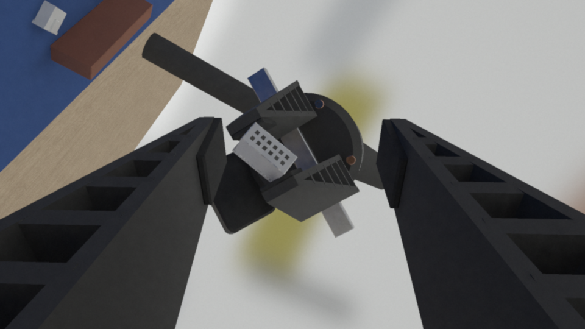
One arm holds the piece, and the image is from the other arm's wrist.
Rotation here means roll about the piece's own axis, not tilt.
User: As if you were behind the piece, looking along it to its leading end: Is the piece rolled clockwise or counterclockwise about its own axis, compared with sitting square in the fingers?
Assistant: clockwise

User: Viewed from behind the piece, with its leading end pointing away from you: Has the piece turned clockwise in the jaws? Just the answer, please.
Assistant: yes

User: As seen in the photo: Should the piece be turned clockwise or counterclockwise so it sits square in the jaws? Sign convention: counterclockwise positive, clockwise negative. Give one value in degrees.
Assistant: -23

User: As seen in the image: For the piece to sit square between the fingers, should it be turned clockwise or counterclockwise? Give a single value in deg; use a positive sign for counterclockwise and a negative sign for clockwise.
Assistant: -23
